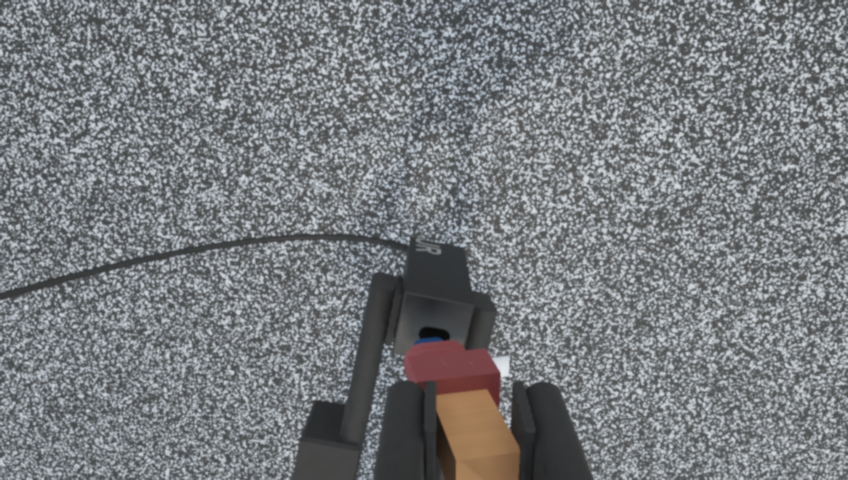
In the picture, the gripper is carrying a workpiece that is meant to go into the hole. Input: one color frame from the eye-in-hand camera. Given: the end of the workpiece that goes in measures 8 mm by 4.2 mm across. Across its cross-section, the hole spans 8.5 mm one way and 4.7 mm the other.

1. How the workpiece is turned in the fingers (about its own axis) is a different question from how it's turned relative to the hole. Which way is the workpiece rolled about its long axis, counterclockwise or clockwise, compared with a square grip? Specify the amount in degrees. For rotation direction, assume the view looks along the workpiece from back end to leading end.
clockwise, 0.2 deg
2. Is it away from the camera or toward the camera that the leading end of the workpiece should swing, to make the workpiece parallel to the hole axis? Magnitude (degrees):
away, 0.8 deg
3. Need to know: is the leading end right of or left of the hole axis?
left
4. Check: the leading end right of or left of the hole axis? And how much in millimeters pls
left, 1.6 mm
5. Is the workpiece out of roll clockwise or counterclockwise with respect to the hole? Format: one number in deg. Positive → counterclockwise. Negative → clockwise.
12.1
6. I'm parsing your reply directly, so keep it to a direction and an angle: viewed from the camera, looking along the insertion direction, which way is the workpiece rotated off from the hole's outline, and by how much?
counterclockwise 12.1°
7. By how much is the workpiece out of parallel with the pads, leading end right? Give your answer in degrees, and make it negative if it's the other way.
-13.0
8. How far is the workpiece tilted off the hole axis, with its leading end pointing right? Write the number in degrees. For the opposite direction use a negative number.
-11.9
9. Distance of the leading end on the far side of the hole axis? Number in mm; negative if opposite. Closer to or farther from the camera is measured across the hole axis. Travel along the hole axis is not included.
-2.4
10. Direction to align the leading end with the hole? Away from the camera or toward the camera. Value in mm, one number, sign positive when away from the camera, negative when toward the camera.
2.4
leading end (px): [428, 345]
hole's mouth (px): [434, 335]
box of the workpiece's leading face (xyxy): [412, 337, 443, 353]
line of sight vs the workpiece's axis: 30.5 deg
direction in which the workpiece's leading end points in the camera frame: [-0.20, -0.31, 0.93]
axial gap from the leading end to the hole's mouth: 10.0 mm
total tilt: 12.0 deg
